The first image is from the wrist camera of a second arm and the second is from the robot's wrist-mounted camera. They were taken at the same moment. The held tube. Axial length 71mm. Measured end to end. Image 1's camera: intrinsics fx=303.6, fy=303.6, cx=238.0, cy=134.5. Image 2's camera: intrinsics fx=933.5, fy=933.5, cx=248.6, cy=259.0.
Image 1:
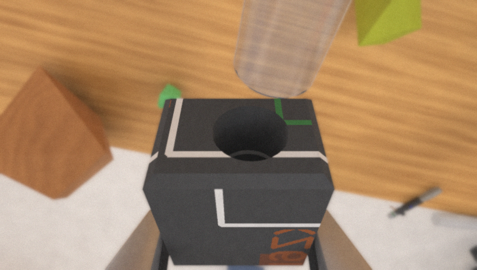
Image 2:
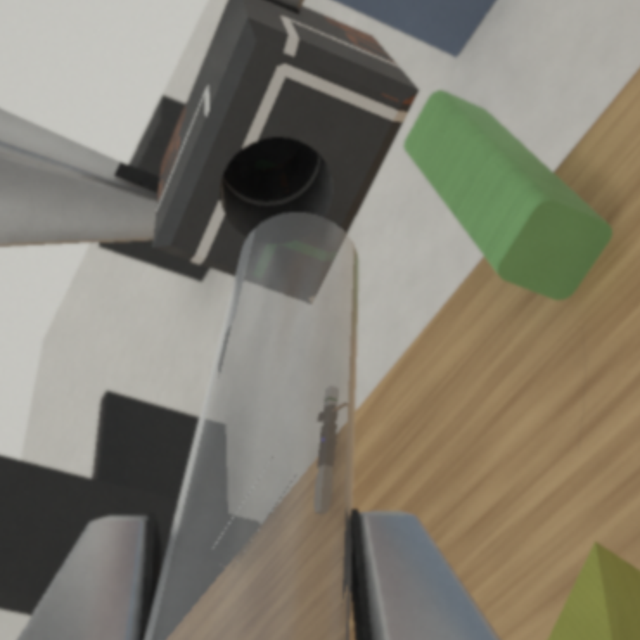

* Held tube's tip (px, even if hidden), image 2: (299, 261)
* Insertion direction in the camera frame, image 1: [0.00, 0.69, 0.73]
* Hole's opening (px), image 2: (276, 191)
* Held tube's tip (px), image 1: (272, 71)
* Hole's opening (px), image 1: (250, 131)
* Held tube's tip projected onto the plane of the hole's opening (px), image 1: (268, 117)

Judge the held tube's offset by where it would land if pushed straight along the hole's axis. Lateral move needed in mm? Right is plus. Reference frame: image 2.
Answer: -1 mm

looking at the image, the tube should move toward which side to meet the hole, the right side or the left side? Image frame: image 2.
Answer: the left side
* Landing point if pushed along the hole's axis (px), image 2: (291, 226)

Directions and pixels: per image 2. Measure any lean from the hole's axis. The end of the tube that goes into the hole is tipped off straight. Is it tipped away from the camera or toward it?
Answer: toward

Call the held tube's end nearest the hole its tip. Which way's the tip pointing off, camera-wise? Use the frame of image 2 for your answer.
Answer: Toward the camera.

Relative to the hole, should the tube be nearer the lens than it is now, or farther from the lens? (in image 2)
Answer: Nearer

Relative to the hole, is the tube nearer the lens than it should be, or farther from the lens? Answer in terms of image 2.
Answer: Farther
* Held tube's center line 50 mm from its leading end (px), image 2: (256, 577)

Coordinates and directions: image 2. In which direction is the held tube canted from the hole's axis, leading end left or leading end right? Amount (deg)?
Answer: Right, 10°

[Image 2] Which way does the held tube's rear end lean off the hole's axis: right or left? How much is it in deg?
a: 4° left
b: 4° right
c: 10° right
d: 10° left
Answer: d
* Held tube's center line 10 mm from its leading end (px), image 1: (288, 22)
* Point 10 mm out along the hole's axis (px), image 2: (282, 220)
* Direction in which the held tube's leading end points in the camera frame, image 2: [0.11, -0.50, 0.86]
